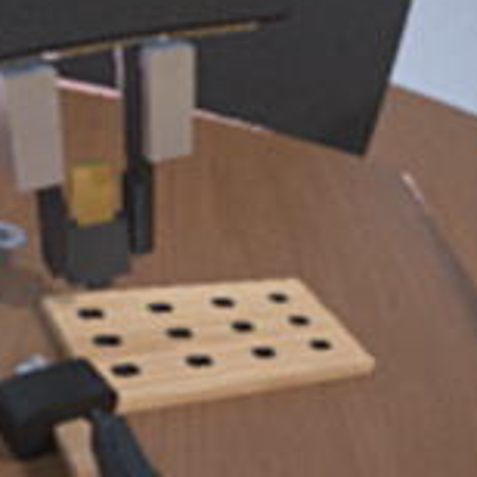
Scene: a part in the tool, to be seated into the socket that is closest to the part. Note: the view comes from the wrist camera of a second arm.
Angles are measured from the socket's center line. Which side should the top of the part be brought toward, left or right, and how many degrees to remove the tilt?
Right, 15°
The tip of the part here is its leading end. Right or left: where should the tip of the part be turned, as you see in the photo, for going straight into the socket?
left
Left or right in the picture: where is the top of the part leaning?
Left
